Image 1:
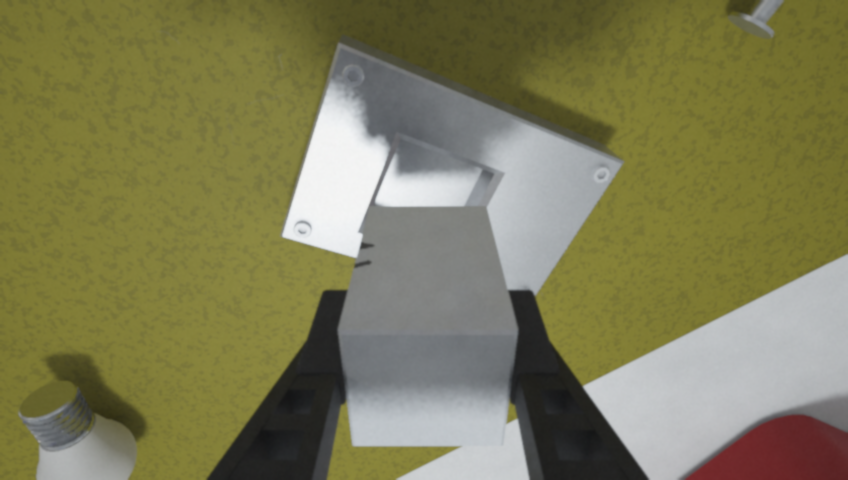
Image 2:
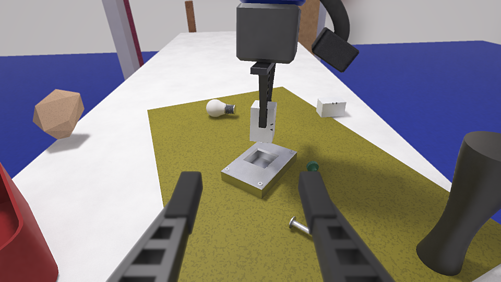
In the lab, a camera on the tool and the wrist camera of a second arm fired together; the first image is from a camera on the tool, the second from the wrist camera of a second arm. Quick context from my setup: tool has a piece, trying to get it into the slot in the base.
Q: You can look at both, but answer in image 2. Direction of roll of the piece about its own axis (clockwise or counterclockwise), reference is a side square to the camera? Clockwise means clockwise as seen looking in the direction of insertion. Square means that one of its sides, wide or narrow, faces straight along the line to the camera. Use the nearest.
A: clockwise
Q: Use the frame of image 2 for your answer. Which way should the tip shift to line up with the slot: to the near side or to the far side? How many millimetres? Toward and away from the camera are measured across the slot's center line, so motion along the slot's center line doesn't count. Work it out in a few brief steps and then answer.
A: Image 2: tip at x=262, y=137, slot at x=261, y=157
Image 1: tip at x=427, y=254, slot at x=429, y=203
Let g be the gap along the axis, d the offset away from image 2's camera, and s the offset to the right in image 2
s ≈ 1.4 mm
In image 2 it looks 23.9 mm out along the axis: 0.81 g + 0.58 d = 23.9
In image 1 it looks -2.8 mm across the axis (right is positive): -1.0 d + 0.01 s = -2.8
Solving: g = 27.5 mm, d = 2.8 mm
So: near side, 2.8 mm
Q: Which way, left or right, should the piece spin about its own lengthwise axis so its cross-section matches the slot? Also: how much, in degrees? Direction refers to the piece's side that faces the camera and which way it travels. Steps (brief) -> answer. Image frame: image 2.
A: Across its tip, its midline runs from x=252, y=136 to x=272, y=138
Matched to the slot, that would run from x=253, y=134 to x=271, y=140
So it's rolled about 23° right
So: left, 23°
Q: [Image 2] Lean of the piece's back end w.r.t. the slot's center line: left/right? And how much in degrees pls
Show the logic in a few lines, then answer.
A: Tip at x=262, y=137
10 mm back along its center line: x=262, y=130
If it were straight, that would be at x=262, y=130
The difference has a component of 0.4 px right
At about 0.85 px/mm, that's 0.4 / 0.85 = 0.5 mm
Its back end leans asin(0.5 / 10) = 3° that way, so its tip points left
So: right, 3°
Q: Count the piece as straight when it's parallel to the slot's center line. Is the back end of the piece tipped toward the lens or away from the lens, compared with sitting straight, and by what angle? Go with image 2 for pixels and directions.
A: Away from the lens, 5°
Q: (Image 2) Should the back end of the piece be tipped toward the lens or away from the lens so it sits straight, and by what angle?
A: Toward the lens, 5°
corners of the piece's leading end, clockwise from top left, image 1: x=372, y=207, x=483, y=207, x=477, y=296, x=378, y=296
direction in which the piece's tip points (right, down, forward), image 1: [0.00, -0.49, 0.87]
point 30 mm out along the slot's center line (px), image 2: x=261, y=137
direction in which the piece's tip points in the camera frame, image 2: [-0.03, 0.89, 0.46]
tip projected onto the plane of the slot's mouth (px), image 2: x=262, y=156
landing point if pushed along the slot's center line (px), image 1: x=419, y=201
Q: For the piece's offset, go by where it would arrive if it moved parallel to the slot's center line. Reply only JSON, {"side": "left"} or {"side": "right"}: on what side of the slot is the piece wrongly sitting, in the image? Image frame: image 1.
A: {"side": "left"}
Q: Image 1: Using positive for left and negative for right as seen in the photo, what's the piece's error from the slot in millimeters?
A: +2.8 mm
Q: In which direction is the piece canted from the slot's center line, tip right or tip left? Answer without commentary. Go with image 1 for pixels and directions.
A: right
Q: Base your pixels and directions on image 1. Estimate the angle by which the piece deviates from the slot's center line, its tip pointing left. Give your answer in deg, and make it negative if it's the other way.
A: -5
